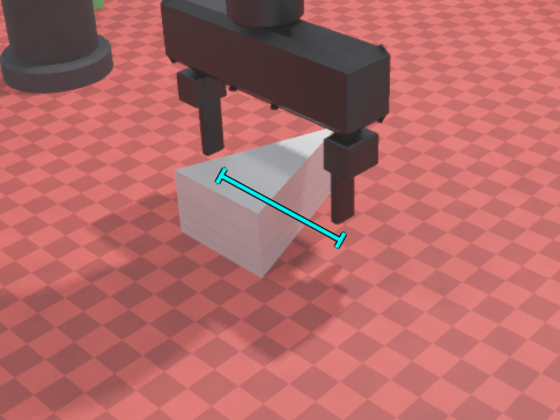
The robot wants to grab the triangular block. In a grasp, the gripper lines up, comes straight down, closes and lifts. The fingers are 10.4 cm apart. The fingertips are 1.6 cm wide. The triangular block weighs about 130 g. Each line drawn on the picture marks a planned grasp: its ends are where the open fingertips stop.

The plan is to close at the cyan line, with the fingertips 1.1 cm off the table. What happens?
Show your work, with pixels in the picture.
Open fingertips: (221, 175) and (340, 240)
Way in: clear.
The fingers overlap it by 3.2 cm from their tips.
Width at the pads: 4.2 cm
Once gripped, the pads press on it about 20° from head-on.
Weight: about 130 g
Center of mass: (260, 198), 1.2 cm horizontally from the middle of where it's gripped
The pads can hold that.
Answer: It's held firmly, and lifts cleanly.
